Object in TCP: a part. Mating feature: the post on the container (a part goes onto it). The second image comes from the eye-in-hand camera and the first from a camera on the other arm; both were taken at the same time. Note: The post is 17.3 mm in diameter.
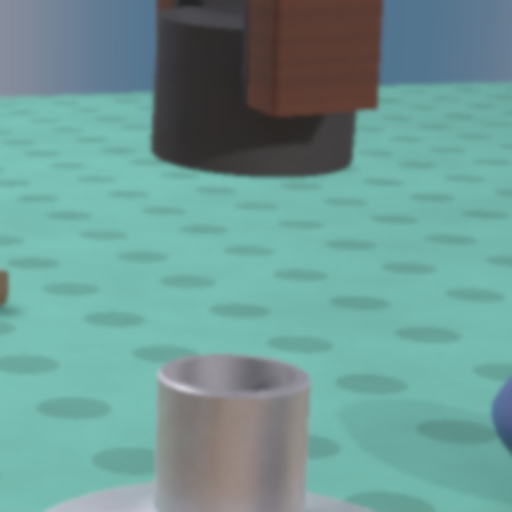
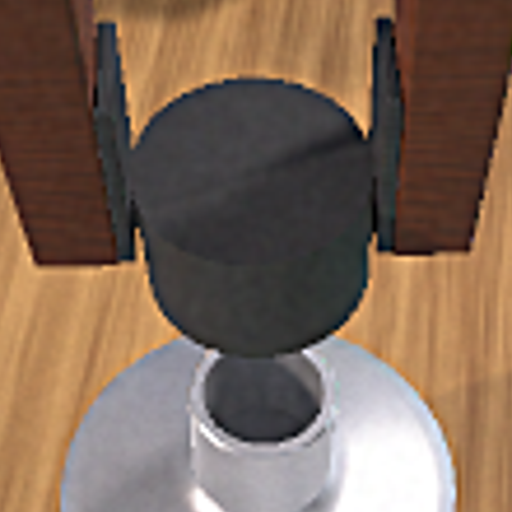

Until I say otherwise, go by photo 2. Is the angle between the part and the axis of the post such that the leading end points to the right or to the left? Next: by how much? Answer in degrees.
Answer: Right, 3°

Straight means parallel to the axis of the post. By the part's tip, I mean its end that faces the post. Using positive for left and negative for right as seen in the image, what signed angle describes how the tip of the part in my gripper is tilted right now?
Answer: -3°

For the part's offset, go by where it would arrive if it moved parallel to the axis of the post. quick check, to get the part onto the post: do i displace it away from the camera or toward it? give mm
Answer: away from the camera, 0.7 mm

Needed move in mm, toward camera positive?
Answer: -0.7 mm

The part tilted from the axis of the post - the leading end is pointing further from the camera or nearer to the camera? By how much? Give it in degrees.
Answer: Further, 1°
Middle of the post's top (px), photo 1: (233, 373)
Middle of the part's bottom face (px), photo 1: (250, 157)
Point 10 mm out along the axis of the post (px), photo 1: (237, 288)
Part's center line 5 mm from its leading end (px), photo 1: (253, 112)
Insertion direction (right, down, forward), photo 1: [0.00, 0.97, 0.22]
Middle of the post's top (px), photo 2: (263, 391)
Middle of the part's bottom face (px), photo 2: (260, 266)
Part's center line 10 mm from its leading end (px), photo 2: (255, 203)
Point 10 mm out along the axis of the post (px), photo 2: (265, 344)
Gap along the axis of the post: 25.0 mm
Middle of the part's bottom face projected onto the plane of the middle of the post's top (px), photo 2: (257, 396)
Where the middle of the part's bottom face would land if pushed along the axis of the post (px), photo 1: (241, 374)
